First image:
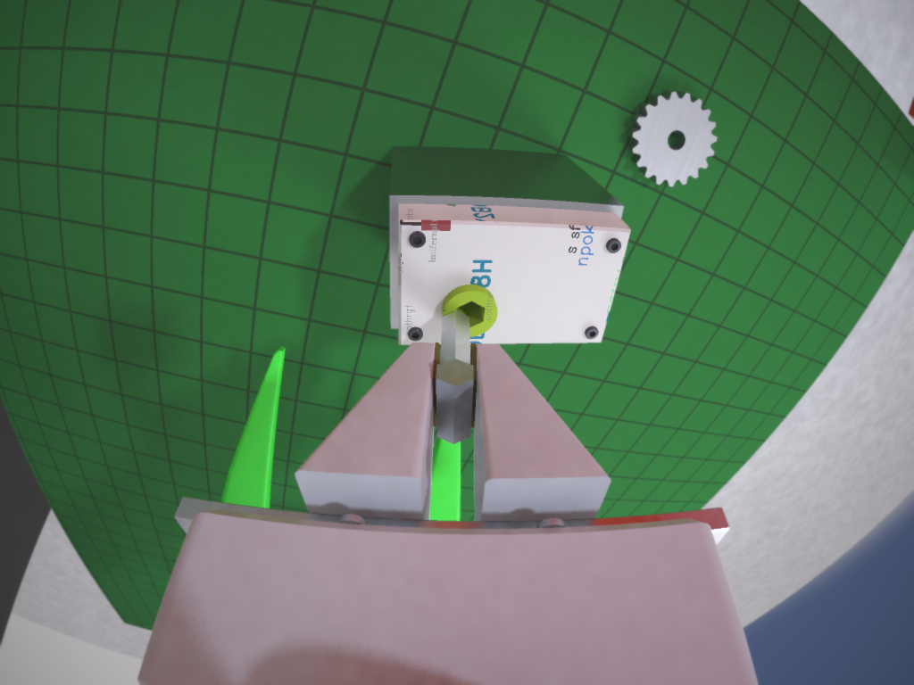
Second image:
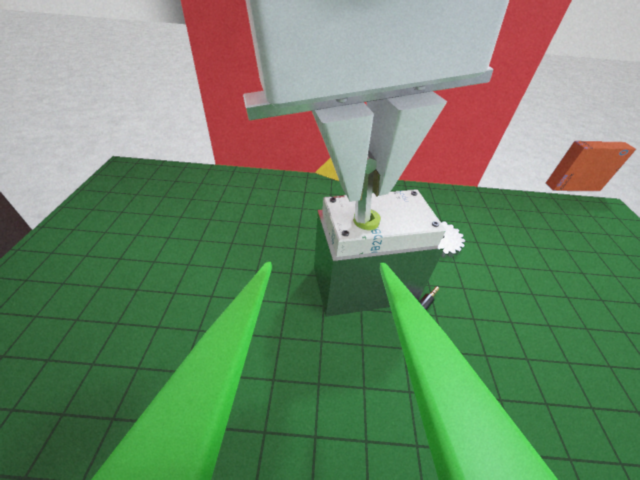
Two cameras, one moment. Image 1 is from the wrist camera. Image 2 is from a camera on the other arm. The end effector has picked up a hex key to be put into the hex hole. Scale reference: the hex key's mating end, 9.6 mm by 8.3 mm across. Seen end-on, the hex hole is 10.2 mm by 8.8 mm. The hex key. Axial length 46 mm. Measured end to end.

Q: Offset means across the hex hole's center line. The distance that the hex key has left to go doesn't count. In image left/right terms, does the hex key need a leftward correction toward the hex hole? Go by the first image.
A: No
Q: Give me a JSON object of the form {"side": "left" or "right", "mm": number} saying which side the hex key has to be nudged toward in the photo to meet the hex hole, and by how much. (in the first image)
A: {"side": "right", "mm": 4.9}
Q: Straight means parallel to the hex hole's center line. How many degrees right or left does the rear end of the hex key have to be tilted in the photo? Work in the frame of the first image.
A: 6° right.
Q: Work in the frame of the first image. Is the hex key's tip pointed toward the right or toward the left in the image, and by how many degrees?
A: Toward the right, 6°
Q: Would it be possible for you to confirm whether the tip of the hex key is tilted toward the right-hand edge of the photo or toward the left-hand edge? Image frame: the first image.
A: It is tilted toward the right-hand edge.
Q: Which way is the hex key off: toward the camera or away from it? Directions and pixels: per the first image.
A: Away from the camera, 1.4 mm.
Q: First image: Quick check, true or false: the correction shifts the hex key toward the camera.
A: True
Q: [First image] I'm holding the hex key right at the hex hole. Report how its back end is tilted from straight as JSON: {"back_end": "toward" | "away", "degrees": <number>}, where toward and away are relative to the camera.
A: {"back_end": "toward", "degrees": 2}
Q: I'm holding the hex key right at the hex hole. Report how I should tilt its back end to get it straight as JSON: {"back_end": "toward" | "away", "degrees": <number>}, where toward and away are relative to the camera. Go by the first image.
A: {"back_end": "away", "degrees": 2}
